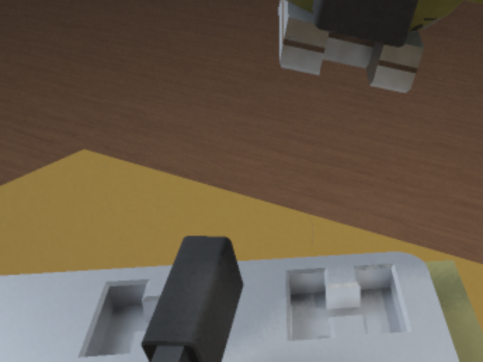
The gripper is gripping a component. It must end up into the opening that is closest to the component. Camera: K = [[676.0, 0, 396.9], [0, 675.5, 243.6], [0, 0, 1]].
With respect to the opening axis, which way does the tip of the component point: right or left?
Left

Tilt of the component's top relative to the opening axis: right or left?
Right

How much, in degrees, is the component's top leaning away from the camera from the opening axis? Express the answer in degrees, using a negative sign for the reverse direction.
-8.2

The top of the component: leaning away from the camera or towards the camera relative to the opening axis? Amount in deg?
8.2° towards

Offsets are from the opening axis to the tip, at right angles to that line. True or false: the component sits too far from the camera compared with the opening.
True

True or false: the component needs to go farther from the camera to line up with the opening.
False

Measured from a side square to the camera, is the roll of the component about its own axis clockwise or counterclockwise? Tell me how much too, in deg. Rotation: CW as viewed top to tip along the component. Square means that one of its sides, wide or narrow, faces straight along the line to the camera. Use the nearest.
10.1° counterclockwise
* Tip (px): [340, 52]
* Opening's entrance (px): [345, 299]
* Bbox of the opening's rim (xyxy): [289, 266, 405, 336]
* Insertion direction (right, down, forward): [-0.02, 0.85, 0.53]
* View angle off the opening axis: 53.4°
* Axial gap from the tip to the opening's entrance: 68 mm
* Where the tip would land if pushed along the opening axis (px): [345, 291]
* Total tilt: 16.7°
